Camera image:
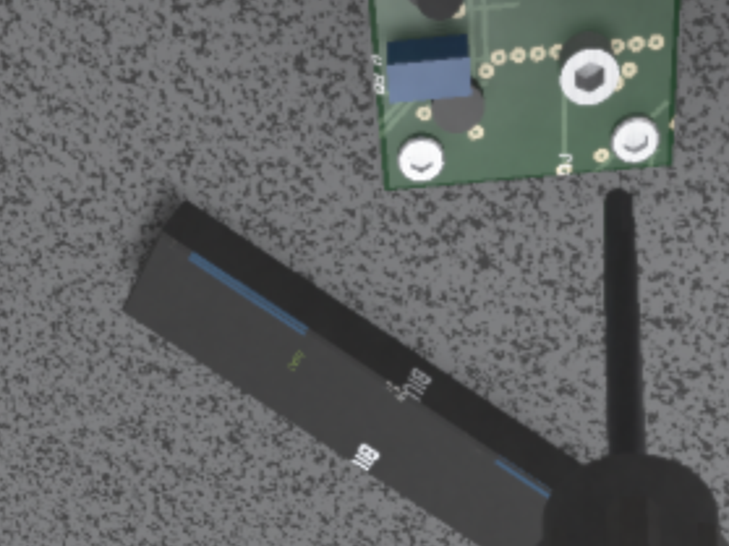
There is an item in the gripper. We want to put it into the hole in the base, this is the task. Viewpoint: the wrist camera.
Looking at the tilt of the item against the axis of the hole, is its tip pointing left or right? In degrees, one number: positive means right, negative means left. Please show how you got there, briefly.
Tip at (618, 200)
50 mm back along its center line: (627, 467)
If it were straight, that would be at (678, 466)
The difference has a component of 49.4 px left
At about 11.09 px/mm, that's 49.4 / 11.09 = 4.5 mm
Its back end leans asin(4.5 / 50) = 5° that way, so its tip points right
Answer: +5
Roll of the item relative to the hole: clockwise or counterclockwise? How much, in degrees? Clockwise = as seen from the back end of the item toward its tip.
Clockwise, 7°
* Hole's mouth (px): (589, 77)
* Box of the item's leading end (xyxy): [603, 186, 632, 213]
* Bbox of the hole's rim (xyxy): [574, 61, 604, 92]
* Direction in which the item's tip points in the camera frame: [0.12, -0.69, 0.71]
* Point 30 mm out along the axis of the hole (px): (615, 191)
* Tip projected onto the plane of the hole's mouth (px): (589, 75)
